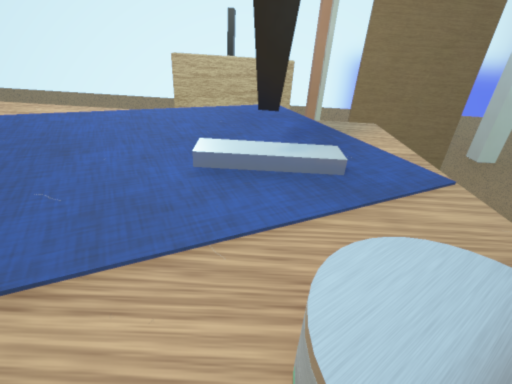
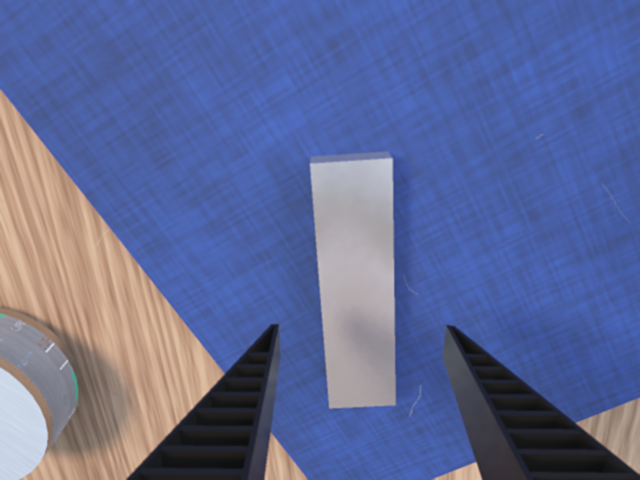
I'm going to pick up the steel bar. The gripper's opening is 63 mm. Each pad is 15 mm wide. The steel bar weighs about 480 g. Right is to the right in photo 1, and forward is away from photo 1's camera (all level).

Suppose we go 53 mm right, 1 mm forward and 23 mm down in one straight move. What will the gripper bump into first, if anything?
Nothing
